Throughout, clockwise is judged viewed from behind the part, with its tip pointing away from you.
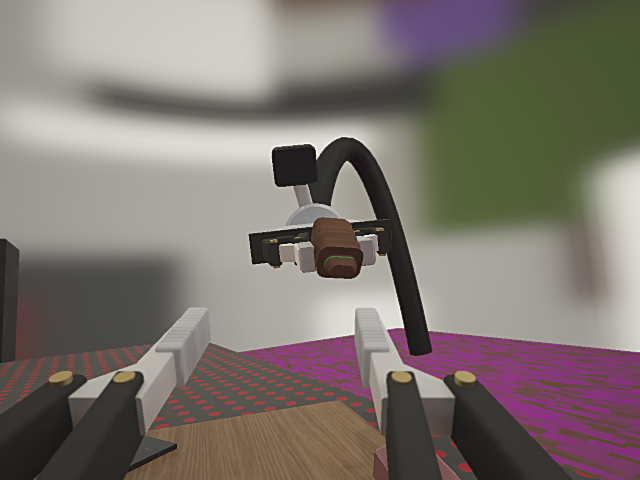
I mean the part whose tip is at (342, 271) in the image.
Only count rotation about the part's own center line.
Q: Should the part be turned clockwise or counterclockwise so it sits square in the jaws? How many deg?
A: 11° clockwise
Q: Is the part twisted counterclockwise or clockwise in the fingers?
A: counterclockwise
